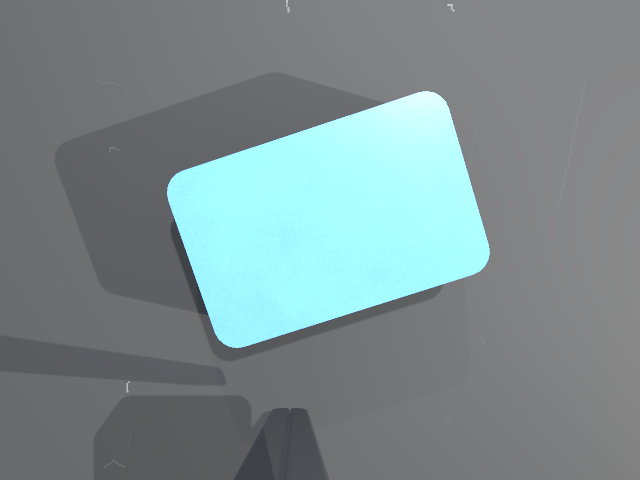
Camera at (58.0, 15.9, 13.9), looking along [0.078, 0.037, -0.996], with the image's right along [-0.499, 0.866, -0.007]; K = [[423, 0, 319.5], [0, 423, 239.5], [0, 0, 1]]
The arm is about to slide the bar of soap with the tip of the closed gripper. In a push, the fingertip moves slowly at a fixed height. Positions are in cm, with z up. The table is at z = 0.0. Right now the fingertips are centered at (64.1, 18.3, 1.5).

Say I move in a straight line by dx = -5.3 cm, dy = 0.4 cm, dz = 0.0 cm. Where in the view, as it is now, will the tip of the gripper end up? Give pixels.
(389, 273)

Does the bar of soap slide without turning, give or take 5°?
No
